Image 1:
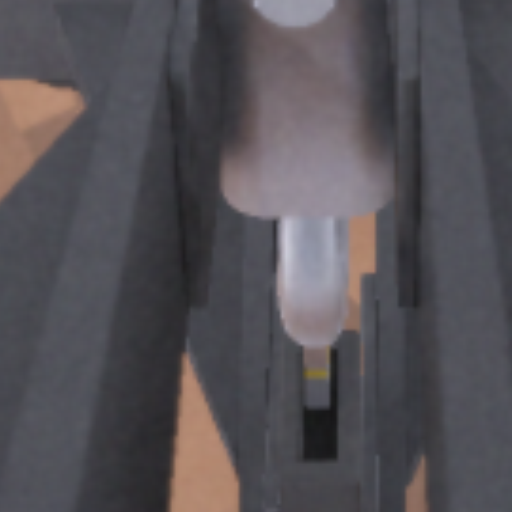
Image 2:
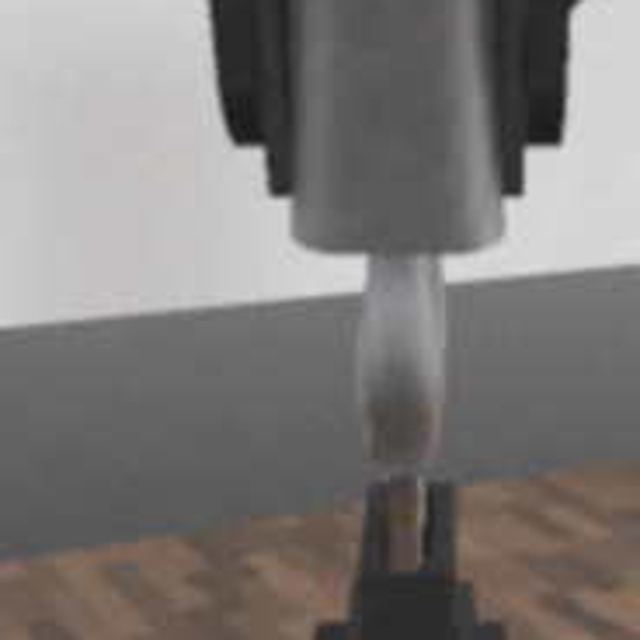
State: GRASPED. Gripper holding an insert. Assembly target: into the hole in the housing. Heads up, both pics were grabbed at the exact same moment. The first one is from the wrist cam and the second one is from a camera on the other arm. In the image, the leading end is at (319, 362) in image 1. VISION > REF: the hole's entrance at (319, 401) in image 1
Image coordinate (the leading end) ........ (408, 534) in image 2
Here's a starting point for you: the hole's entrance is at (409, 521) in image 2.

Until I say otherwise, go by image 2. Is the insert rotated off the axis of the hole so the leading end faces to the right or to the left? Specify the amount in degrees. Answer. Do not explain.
right, 0.2°
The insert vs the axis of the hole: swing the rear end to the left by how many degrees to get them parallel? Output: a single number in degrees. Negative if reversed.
-0.2
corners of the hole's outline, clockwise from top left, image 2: (391, 489), (431, 489), (428, 556), (385, 556)
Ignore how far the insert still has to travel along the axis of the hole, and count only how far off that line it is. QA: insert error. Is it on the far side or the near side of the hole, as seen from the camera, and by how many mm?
Near side, 2.9 mm
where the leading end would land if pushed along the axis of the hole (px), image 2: (408, 542)
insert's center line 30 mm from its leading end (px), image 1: (306, 58)
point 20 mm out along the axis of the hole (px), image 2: (403, 220)
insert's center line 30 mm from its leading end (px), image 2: (396, 62)
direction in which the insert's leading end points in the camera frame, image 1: [0.02, 0.80, 0.60]
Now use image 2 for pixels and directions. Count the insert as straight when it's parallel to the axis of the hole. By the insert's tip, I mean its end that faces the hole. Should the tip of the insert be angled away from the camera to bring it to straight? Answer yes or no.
no
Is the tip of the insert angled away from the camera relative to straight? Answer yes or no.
yes
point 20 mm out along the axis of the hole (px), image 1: (311, 234)
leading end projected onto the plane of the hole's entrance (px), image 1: (319, 367)
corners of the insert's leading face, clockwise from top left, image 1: (309, 320), (330, 320), (329, 406), (307, 407)
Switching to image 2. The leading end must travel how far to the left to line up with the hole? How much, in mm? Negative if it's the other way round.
-0.1
